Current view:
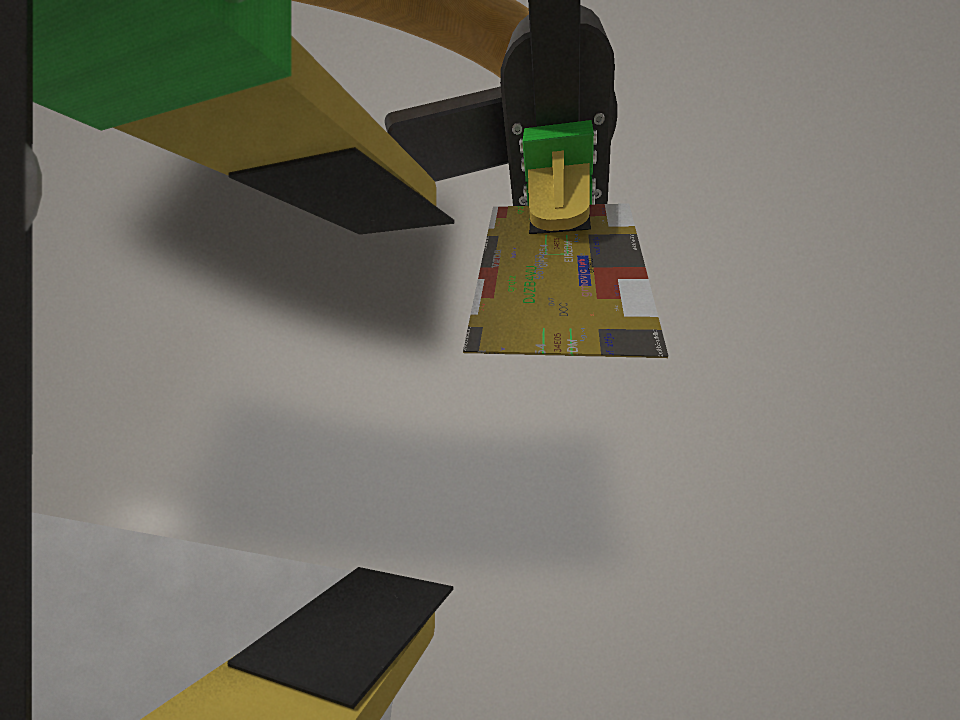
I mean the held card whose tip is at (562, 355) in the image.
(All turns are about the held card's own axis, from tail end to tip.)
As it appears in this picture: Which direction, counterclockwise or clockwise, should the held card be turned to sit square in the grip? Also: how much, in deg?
Counterclockwise, 4 degrees
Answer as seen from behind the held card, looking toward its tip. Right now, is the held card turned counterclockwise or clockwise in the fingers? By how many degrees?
Counterclockwise, 4 degrees
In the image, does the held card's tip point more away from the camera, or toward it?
Toward
